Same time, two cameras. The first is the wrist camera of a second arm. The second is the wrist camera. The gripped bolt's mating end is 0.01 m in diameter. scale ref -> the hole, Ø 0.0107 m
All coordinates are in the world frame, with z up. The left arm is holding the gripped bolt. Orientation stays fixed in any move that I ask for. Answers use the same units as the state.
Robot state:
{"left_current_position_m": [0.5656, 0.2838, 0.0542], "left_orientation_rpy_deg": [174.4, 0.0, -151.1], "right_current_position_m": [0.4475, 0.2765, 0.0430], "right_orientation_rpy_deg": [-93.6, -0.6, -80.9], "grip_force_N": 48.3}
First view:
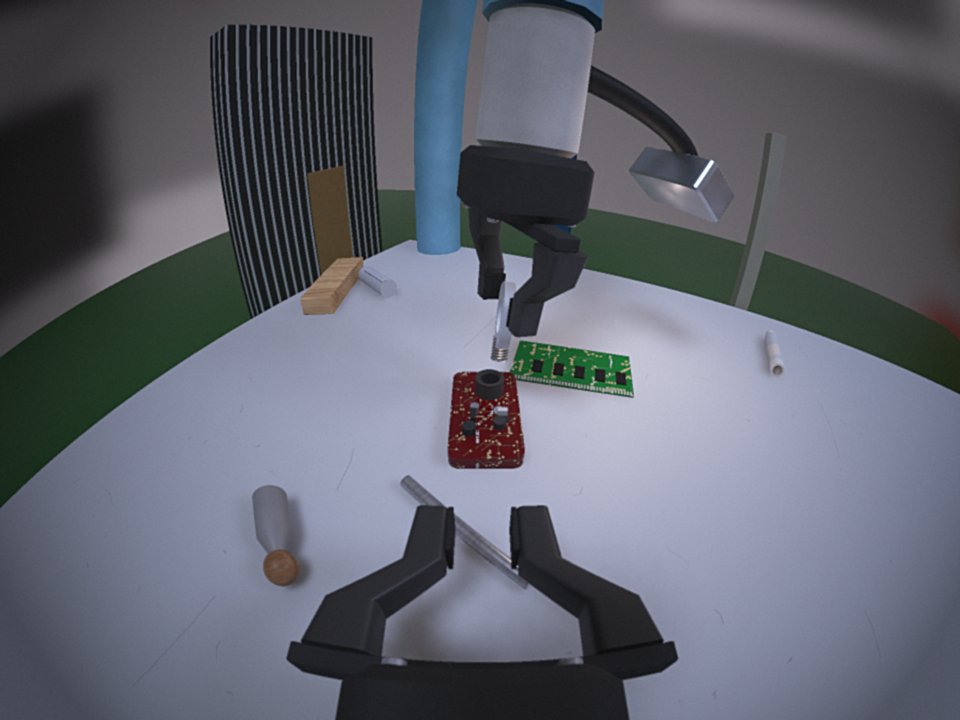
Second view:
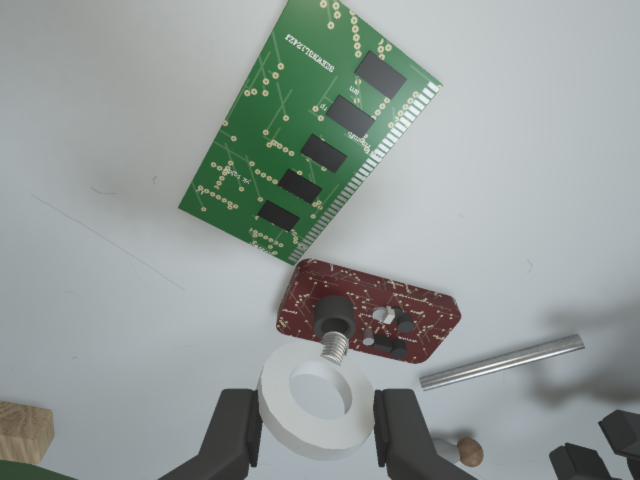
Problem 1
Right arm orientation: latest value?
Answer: [-93.6, -0.6, -80.9]

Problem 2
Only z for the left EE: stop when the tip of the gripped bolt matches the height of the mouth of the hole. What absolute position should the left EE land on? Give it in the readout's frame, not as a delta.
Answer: [0.5656, 0.2838, 0.0437]
